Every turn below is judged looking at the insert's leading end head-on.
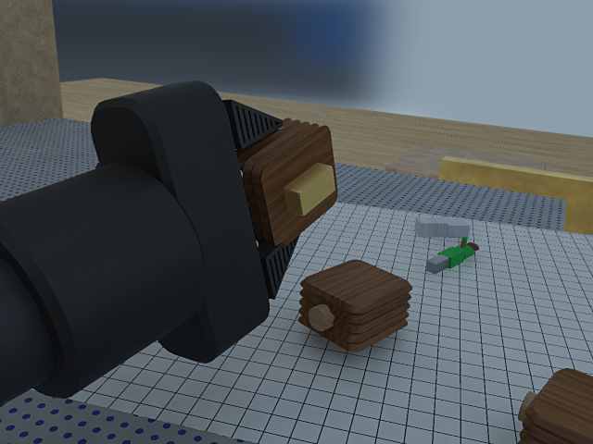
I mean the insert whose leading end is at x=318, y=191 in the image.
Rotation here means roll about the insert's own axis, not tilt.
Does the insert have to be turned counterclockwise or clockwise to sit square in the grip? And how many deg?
clockwise, 10.2 deg
